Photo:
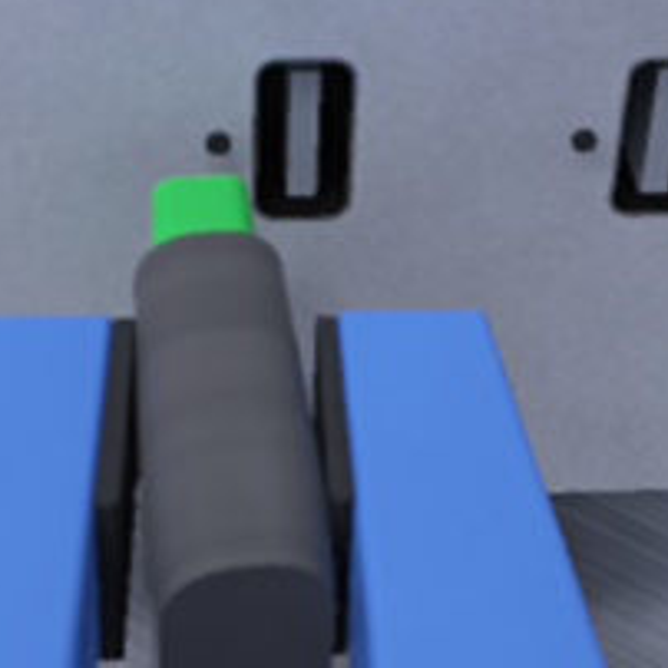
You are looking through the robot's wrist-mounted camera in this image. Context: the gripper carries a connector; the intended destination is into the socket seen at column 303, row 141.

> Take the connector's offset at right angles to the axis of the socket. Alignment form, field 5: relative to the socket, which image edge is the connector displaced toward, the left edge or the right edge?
Left edge
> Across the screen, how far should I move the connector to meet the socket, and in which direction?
7.9 mm to the right
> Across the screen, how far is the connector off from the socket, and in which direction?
7.9 mm to the left
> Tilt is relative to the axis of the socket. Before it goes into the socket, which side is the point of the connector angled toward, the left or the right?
It's angled toward the left.
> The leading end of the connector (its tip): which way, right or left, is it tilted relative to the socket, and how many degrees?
Left, 5°
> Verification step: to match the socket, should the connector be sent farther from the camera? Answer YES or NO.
NO
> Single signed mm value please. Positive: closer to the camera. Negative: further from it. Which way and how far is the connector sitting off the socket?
-6.6
